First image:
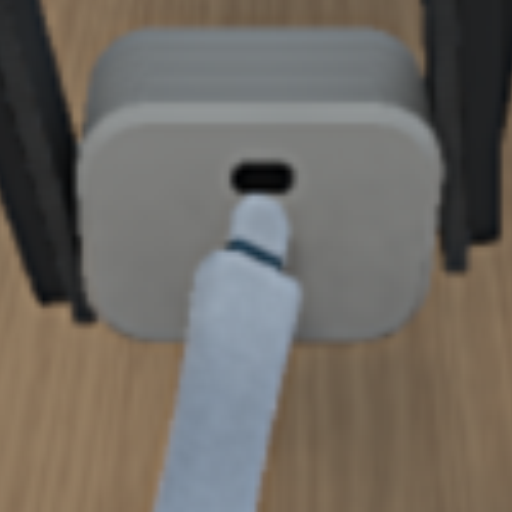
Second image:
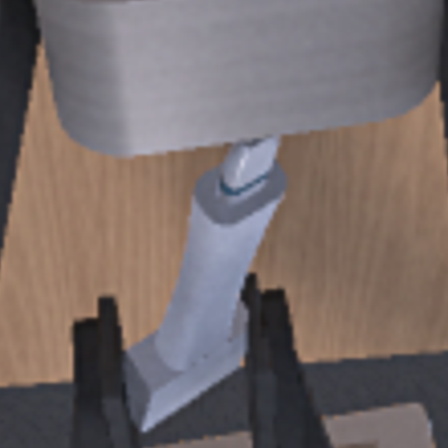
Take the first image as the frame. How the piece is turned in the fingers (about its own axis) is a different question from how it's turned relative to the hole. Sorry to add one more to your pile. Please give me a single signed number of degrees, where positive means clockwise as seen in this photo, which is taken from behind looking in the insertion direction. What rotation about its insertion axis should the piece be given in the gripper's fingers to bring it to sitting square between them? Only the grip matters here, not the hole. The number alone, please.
-26.4
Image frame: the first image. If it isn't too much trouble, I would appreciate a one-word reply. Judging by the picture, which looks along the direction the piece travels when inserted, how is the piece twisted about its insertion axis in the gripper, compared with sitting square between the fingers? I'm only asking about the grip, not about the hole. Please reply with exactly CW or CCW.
CW
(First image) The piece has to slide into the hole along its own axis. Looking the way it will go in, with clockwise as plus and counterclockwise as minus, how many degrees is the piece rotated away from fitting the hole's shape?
+27.6°
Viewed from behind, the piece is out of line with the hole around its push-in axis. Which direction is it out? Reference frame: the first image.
Clockwise
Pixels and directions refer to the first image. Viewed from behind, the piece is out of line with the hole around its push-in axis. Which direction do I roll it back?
Counterclockwise
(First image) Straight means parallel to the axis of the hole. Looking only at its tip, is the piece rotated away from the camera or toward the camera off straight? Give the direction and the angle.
Toward the camera, 14.3°
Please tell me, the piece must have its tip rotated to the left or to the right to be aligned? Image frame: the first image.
To the left.
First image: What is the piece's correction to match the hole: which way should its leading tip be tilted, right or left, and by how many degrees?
Left, 9.7 degrees
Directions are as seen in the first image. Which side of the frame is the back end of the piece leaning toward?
Left
